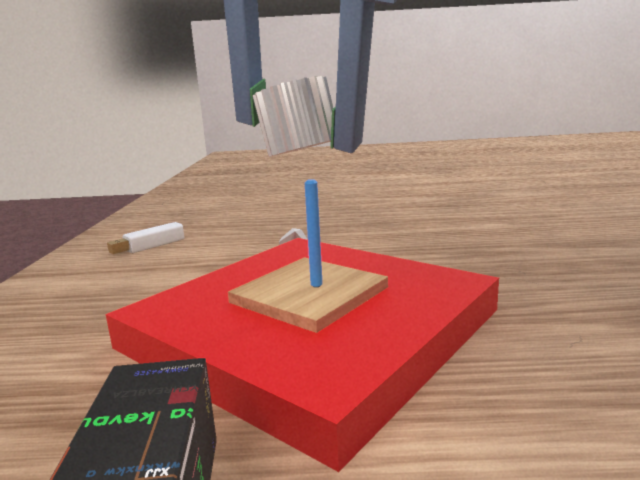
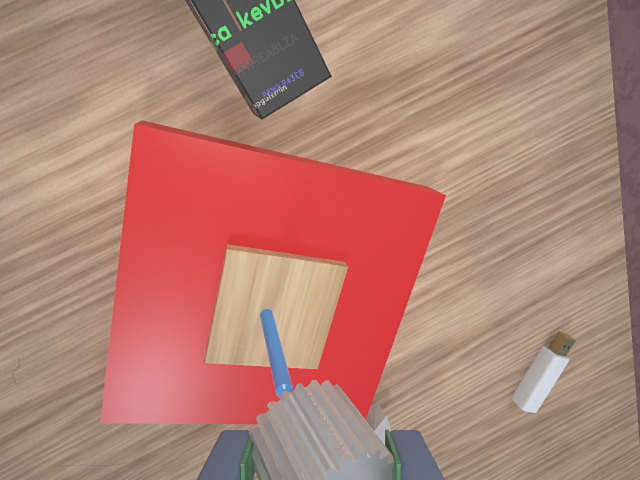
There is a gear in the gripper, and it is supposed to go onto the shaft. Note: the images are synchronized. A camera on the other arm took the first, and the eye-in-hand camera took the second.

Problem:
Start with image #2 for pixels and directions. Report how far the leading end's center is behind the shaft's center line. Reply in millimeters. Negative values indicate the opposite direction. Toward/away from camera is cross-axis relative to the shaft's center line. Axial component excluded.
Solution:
0.3
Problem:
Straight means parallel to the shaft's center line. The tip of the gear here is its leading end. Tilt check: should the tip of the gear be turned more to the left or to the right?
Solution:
right
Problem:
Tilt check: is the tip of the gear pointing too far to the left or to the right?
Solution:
left
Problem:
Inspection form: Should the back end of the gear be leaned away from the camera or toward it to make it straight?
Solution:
The back end should be leaned 5° toward the camera.
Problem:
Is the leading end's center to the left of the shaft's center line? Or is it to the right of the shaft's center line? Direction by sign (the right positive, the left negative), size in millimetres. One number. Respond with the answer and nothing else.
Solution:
1.8
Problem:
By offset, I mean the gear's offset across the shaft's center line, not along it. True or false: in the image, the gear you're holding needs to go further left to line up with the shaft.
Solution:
True
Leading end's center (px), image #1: [304, 147]
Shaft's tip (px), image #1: [310, 180]
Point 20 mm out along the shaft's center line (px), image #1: [307, 129]
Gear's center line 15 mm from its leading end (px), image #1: [295, 109]
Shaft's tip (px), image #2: [285, 393]
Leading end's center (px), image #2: [299, 425]
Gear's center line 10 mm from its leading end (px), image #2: [316, 455]
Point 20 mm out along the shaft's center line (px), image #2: [298, 448]
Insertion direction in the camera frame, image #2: [-0.25, -0.35, 0.90]
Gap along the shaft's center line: 13.0 mm
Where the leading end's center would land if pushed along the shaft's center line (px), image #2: [291, 392]
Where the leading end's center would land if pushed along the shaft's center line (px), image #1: [306, 179]
